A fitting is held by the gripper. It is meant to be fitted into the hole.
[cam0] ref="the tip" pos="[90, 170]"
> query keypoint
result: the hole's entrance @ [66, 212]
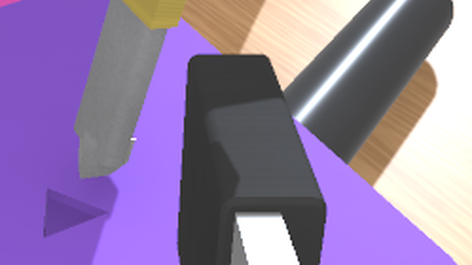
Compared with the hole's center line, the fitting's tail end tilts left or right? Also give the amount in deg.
15° right
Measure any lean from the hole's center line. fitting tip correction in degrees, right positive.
15
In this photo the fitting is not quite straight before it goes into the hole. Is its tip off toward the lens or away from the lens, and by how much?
Toward the lens, 5°
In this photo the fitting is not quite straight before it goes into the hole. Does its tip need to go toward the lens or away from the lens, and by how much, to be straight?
Away from the lens, 5°
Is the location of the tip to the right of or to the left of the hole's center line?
Right
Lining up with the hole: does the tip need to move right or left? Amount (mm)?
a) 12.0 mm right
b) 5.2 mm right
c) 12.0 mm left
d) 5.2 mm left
d
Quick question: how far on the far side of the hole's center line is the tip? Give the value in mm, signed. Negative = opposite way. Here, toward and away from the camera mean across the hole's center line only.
10.9
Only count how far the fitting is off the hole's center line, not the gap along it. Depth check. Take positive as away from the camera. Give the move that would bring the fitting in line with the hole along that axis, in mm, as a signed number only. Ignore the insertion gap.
-10.9
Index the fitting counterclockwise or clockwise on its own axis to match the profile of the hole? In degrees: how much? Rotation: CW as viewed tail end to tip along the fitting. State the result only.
0°
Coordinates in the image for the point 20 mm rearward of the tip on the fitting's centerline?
[115, 89]
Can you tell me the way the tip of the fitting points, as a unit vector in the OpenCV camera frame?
[-0.23, 0.77, 0.59]
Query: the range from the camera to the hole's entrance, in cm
22.0 cm
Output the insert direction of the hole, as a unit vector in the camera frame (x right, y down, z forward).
[0.04, 0.74, 0.67]
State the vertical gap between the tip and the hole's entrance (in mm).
1.2
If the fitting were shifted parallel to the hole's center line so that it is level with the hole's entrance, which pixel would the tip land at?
[90, 175]
